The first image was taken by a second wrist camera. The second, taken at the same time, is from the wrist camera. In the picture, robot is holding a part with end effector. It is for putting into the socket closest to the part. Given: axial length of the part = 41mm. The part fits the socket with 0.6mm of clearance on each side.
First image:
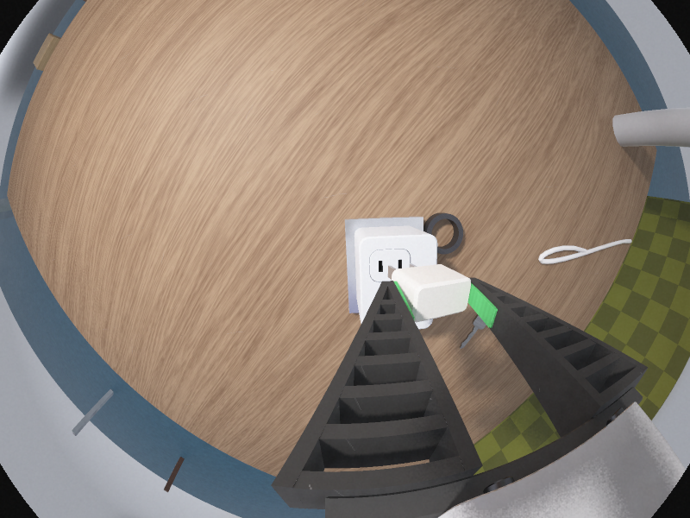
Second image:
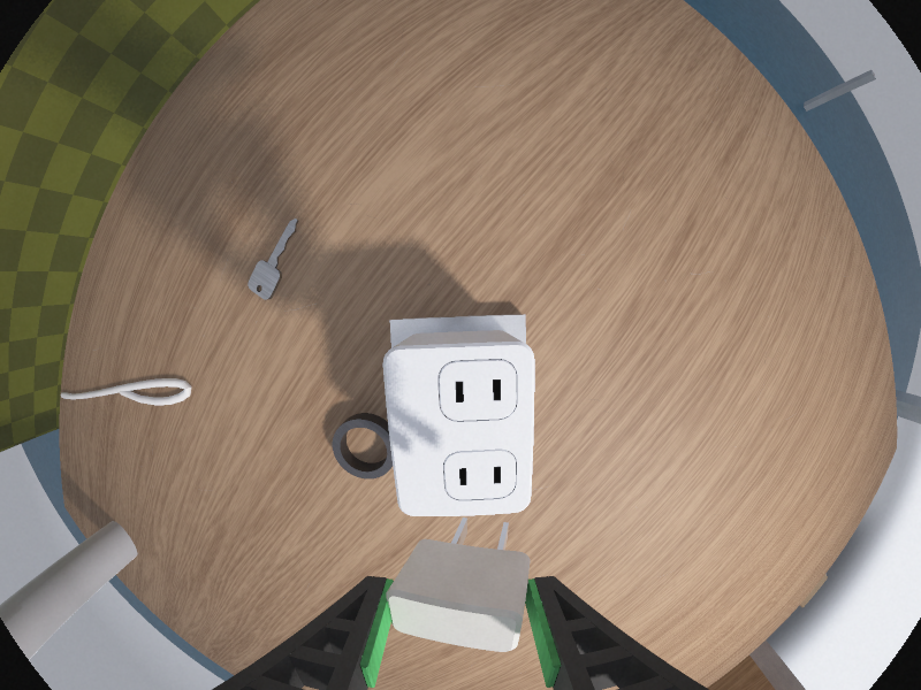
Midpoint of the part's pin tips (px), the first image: (399, 269)
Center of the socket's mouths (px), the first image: (390, 265)
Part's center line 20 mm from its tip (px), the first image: (418, 282)
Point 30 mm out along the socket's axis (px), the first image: (401, 280)
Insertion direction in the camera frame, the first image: [-0.02, -0.24, 0.97]
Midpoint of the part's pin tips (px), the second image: (485, 527)
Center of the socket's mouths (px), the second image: (480, 476)
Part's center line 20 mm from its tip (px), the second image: (471, 568)
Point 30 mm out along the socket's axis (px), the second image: (486, 524)
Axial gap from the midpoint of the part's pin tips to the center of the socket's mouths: 25.4 mm
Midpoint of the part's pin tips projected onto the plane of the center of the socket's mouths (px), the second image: (480, 486)
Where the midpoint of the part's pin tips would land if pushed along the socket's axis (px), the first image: (390, 258)
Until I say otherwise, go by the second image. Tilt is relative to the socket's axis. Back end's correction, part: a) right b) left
a
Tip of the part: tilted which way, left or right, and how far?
14° to the right
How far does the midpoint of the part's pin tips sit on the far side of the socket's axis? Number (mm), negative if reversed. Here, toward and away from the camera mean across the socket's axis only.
4.7
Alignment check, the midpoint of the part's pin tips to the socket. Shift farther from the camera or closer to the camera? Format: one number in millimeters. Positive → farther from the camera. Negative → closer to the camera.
-4.7
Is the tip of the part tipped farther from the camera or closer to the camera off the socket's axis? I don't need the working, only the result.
Farther
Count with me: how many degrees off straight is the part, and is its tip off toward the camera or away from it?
4 degrees, away from the camera.
